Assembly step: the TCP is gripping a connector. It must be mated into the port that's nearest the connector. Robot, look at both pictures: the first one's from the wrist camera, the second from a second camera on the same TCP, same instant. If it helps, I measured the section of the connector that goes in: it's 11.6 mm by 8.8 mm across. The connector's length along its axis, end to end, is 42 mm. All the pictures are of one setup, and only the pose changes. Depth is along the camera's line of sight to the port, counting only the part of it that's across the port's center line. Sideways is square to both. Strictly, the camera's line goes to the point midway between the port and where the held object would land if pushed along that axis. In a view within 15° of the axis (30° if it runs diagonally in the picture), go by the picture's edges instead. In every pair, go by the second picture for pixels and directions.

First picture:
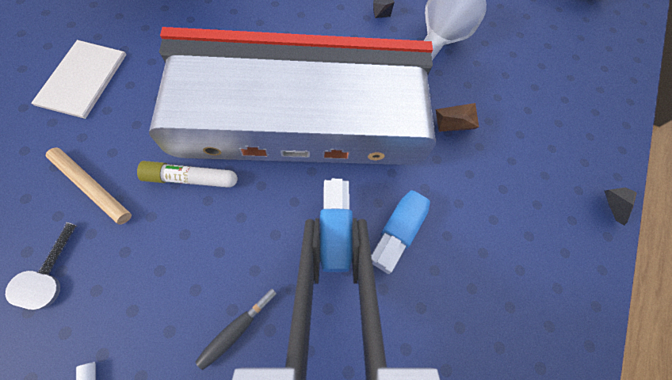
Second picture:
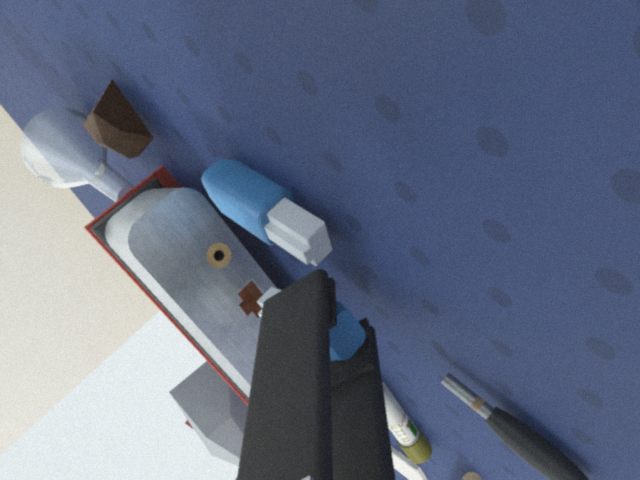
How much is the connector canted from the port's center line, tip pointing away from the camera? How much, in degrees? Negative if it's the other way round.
-0.1
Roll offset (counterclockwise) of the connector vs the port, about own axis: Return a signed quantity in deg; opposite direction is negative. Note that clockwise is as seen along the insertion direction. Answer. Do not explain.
0.0
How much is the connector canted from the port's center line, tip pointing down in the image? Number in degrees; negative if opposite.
0.0
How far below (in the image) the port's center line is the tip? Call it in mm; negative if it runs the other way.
0.0

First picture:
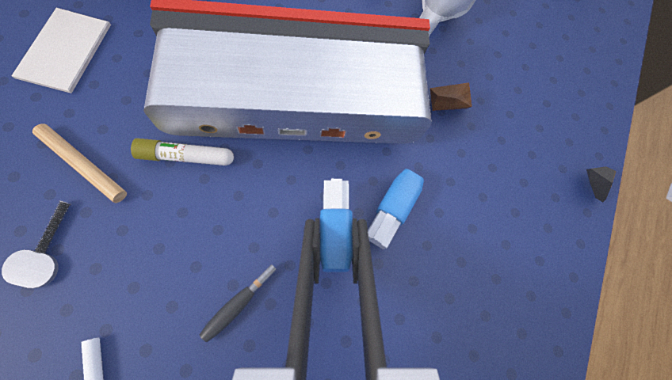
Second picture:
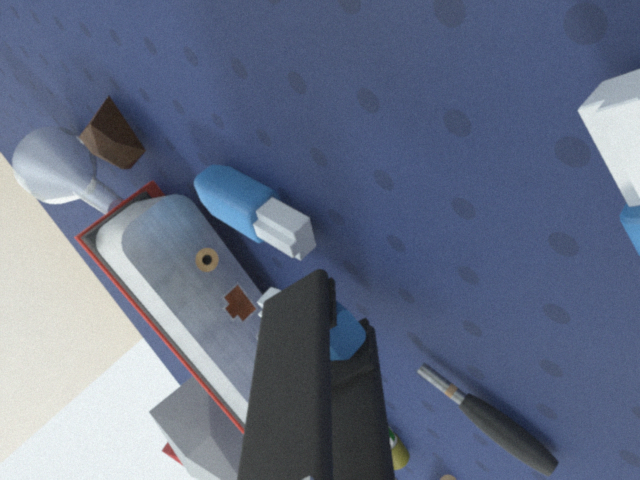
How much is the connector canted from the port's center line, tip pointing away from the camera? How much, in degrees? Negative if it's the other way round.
1.3
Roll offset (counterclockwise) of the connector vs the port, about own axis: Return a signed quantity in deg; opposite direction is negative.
3.9
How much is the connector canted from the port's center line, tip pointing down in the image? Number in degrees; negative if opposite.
-4.1
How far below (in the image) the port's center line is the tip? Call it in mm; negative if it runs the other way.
-1.3

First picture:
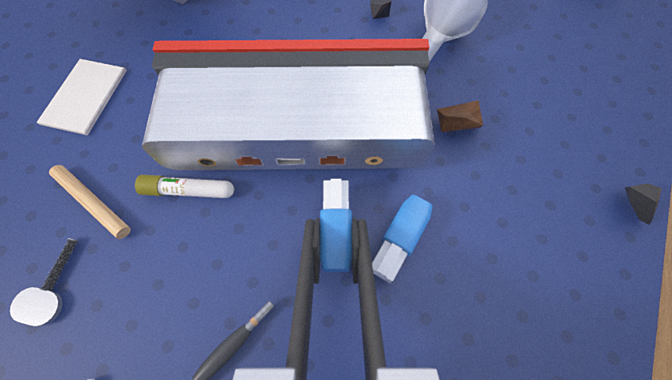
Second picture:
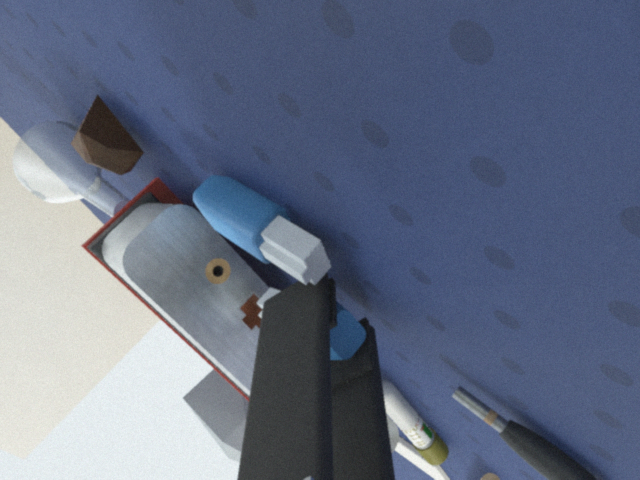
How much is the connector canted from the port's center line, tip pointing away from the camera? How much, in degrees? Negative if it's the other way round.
-0.8
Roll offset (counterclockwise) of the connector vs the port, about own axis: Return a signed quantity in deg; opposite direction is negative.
0.0
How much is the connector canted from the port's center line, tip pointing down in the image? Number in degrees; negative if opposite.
0.4
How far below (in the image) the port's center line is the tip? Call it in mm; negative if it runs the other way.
-3.8

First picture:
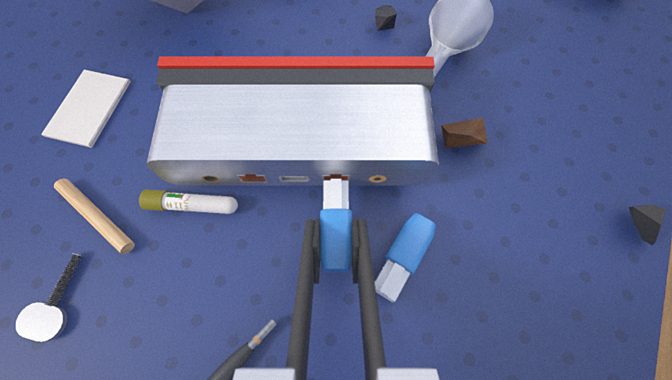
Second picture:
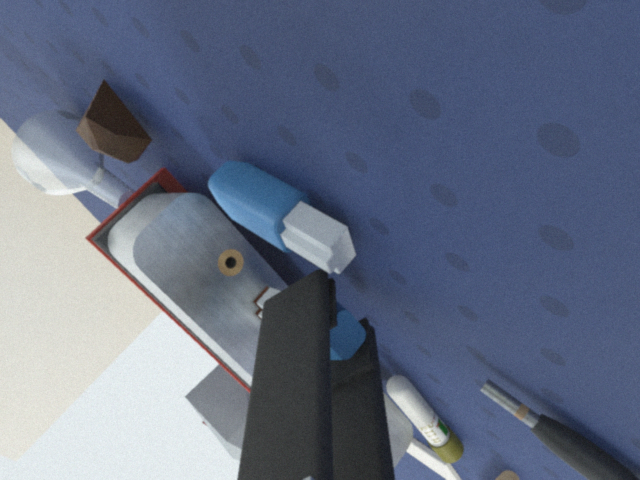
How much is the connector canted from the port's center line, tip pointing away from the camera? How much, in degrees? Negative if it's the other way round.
0.0
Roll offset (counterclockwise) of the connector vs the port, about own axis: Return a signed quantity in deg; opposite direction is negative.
0.0
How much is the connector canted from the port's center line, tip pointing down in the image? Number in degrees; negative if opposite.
0.0
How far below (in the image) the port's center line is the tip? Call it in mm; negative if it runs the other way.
0.0
